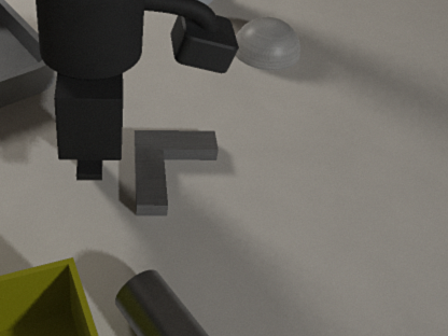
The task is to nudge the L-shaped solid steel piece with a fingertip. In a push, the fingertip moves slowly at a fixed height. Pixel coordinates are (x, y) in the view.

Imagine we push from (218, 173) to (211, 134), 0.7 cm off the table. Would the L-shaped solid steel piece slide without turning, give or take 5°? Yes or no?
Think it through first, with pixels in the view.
In the view, it goes mostly up.
The center of mass is at (163, 161).
The push's line passes right of the center of mass.
Pushing up, right of the center of mass, turns it counterclockwise.
Answer: No
